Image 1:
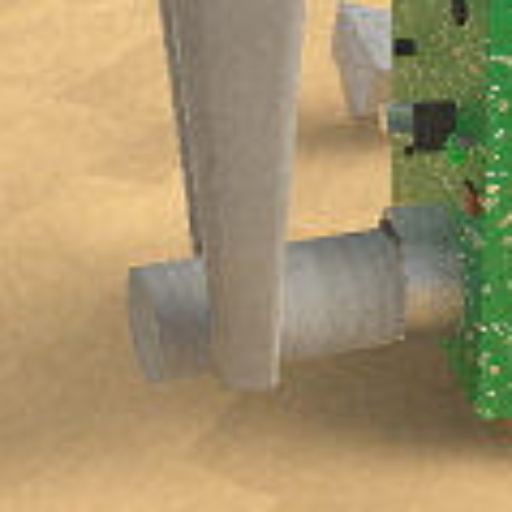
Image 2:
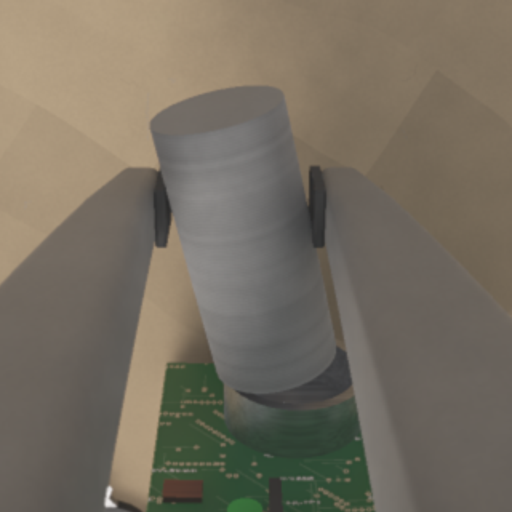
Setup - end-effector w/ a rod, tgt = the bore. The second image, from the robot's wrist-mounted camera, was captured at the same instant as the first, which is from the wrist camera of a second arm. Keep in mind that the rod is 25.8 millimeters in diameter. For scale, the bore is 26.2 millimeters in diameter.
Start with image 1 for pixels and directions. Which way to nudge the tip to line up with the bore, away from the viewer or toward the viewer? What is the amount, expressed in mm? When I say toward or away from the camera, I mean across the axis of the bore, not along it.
away, 3.8 mm
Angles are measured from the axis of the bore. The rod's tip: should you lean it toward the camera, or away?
toward
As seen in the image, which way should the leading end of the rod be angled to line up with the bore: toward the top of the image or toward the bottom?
bottom
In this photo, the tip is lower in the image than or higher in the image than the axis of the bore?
lower
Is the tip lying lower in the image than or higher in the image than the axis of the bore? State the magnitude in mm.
lower, 2.1 mm
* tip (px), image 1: (382, 285)
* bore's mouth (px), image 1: (391, 275)
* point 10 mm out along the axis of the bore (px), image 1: (347, 278)
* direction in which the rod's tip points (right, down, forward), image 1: [0.95, -0.14, 0.28]
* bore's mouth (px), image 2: (296, 368)
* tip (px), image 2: (276, 356)
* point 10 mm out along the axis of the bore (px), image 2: (297, 328)
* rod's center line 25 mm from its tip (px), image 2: (251, 254)
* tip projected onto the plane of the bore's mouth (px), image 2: (275, 368)
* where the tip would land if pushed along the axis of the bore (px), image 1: (395, 284)
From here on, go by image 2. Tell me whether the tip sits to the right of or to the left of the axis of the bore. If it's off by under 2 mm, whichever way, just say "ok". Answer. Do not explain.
left
